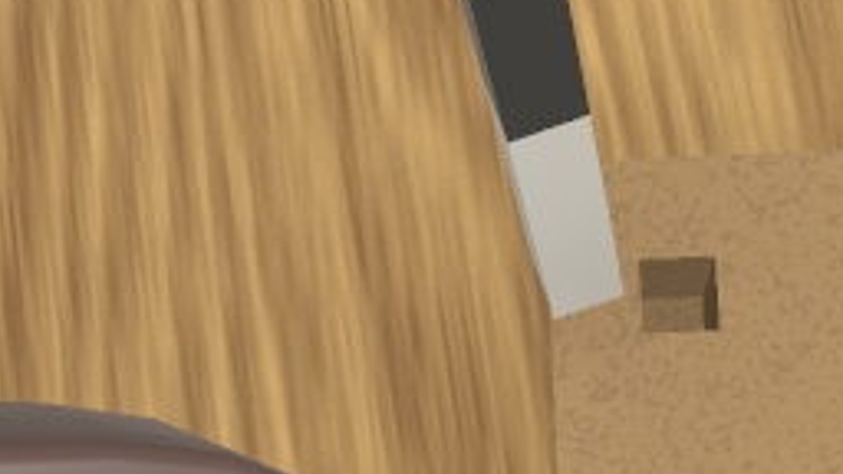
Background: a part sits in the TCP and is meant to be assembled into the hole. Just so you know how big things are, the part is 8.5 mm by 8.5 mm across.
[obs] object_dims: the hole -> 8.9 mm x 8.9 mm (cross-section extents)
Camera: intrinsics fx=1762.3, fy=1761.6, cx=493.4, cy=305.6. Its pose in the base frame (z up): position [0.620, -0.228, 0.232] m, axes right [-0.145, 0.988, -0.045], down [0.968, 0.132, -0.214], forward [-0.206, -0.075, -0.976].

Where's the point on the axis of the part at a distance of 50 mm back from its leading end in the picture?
(516, 14)
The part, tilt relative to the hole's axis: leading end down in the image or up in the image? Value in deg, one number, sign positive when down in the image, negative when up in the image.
16
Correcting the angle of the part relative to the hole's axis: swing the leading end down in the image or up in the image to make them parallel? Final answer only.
up
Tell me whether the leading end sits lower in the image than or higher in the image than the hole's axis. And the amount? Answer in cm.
higher, 0.18 cm
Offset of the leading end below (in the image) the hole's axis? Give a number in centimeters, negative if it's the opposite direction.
-0.18
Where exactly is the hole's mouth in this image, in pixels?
(679, 294)
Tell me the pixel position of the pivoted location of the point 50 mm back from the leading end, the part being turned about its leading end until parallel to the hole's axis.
(578, 147)
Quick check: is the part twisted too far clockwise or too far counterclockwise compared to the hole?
counterclockwise
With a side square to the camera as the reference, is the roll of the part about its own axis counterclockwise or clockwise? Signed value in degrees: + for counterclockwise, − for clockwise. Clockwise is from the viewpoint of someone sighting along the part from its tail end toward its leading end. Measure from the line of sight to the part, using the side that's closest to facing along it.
7
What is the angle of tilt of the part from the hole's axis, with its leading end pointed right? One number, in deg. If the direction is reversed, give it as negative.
6
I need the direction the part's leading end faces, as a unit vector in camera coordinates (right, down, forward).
[0.15, 0.47, 0.87]
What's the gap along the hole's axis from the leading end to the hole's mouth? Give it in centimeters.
Hard to tell when looking along the axis: about 0.00 to 1.80 cm. A side view would help.
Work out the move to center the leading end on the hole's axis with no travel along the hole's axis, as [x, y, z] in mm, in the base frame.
[0.1, 11.9, 0.0]
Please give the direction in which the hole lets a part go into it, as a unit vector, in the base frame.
[0.00, 0.00, -1.00]
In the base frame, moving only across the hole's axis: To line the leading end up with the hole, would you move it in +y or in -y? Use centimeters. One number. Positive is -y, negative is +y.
-1.19
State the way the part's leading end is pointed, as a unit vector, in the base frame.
[0.25, 0.15, -0.96]
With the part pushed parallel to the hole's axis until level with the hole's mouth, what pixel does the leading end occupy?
(578, 280)
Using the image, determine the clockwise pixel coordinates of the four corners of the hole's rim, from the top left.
(638, 259), (715, 255), (720, 330), (643, 333)
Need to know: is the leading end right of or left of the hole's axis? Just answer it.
left
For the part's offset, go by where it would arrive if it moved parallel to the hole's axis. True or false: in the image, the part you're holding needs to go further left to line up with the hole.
False
